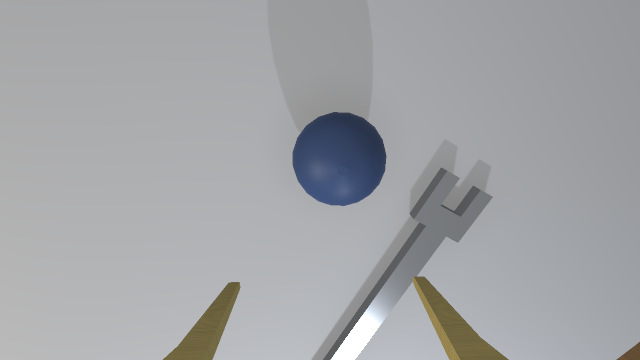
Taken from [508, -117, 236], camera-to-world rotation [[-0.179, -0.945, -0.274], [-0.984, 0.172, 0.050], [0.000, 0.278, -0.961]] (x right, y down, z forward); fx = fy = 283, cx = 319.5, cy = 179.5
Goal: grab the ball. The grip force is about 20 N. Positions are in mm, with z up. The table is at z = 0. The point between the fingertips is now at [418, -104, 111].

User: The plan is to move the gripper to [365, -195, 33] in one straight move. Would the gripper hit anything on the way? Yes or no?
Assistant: No

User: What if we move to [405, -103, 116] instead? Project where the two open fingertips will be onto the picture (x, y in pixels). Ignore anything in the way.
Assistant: [241, 312] and [416, 307]

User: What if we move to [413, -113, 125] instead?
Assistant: [253, 309] and [443, 304]
